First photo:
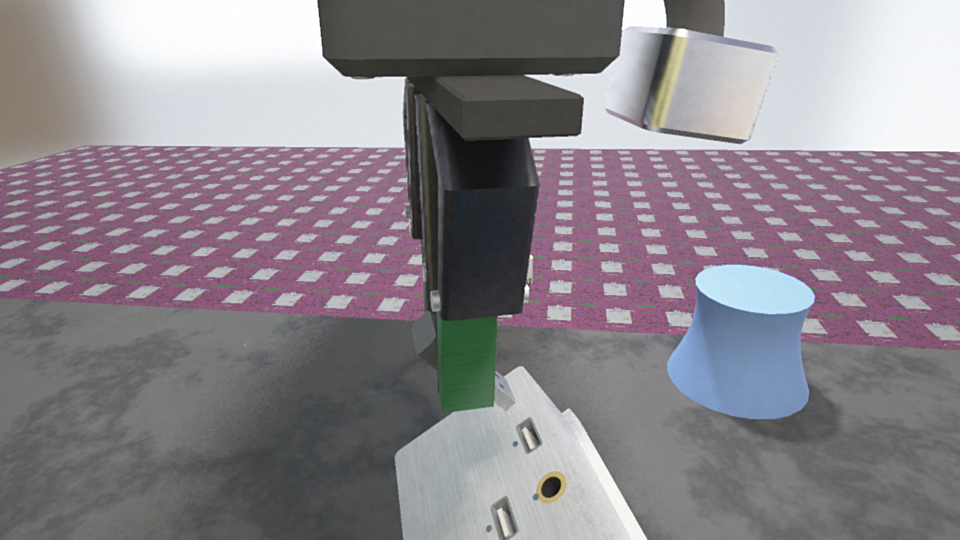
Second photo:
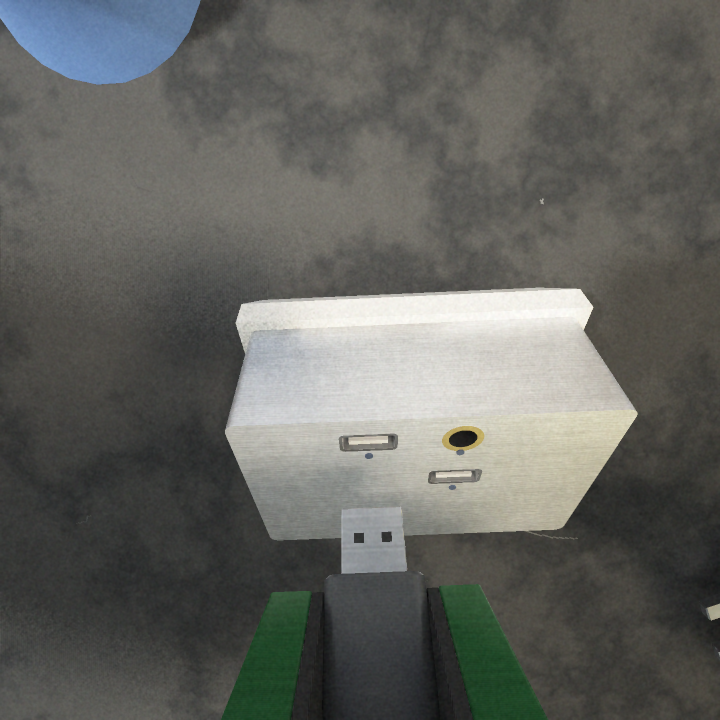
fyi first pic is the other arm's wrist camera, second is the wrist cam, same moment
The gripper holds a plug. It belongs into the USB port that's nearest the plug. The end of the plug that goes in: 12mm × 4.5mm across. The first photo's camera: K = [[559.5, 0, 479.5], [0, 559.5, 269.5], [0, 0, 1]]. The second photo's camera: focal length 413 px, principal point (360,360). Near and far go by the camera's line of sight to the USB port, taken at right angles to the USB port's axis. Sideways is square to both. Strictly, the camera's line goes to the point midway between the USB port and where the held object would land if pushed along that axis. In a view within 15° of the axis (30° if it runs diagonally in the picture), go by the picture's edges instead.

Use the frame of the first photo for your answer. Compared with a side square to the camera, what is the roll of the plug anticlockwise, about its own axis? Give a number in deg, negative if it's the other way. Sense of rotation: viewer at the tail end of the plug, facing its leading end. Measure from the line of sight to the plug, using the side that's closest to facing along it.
-19
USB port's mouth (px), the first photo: (528,435)
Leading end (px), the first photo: (506,395)
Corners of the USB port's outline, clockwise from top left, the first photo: (517,426), (529,418), (541,443), (528,452)
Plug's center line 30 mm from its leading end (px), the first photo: (438,343)
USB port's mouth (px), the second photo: (368,442)
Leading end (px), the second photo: (371,510)
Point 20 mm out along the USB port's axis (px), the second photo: (372,523)
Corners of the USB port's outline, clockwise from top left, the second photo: (341,437), (394,435), (394,447), (343,449)
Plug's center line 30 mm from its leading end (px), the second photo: (380,703)
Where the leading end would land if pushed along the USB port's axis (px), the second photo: (368,434)
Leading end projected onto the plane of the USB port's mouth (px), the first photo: (536,429)
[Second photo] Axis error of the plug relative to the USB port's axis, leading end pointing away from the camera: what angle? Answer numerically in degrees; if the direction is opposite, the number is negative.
-9
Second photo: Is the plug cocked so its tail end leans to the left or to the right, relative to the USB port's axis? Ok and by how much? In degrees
0°
